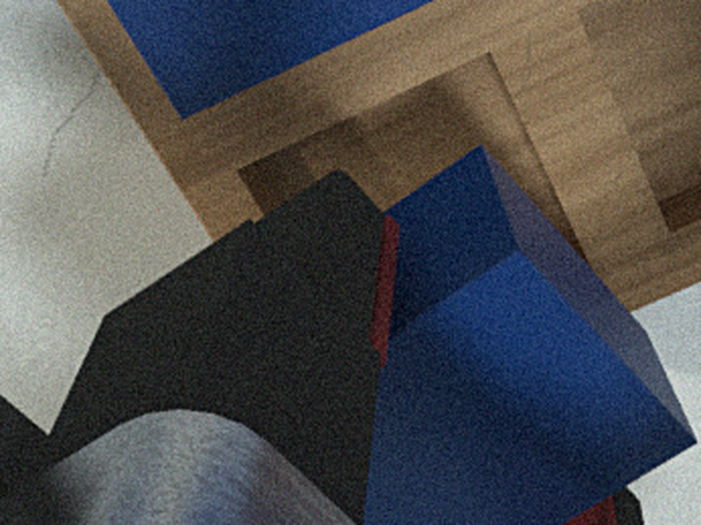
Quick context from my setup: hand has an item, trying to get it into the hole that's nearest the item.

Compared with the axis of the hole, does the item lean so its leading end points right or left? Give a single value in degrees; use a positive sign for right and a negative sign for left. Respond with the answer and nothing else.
-2

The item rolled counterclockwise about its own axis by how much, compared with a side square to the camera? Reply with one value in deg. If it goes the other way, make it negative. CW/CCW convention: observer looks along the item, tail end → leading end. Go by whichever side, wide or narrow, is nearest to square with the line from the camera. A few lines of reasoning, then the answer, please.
Across its leading end, its midline runs from [322, 407] to [569, 242]
Square to the camera, that would run from [291, 365] to [591, 289]
So it's rolled about 25° counterclockwise
Final answer: +25

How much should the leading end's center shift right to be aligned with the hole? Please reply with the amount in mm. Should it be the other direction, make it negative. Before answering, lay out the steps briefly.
Leading end at [442, 327], hole at [421, 221]
Gap along the axis ≈ 29.9 mm
Pushed straight in, it lands at [422, 222]
Its miss has a component of 1.1 px right
Scale that way ≈ 6.32 px/mm
Offset = 1.1 / 6.32 = 0.2 mm
Final answer: -0.2

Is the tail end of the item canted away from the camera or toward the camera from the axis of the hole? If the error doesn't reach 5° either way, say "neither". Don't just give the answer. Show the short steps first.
Leading end at [442, 327]
20 mm back along its center line: [469, 436]
If it were straight, that would be at [459, 420]
The difference has a component of 18.9 px away from the camera
At about 6.6 px/mm, that's 18.9 / 6.6 = 2.9 mm
Its tail end leans asin(2.9 / 20) = 8° that way, so its leading end points toward the camera
Final answer: away

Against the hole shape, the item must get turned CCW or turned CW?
CW

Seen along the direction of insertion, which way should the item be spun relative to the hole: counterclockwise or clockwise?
It should be spun clockwise.

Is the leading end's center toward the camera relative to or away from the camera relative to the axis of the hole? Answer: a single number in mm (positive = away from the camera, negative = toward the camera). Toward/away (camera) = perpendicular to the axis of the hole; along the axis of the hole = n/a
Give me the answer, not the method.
+0.1

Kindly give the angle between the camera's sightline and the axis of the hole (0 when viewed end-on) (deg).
29

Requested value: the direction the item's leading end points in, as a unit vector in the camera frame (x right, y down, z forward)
[-0.17, -0.55, 0.82]

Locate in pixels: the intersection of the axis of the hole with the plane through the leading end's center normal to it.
[440, 326]
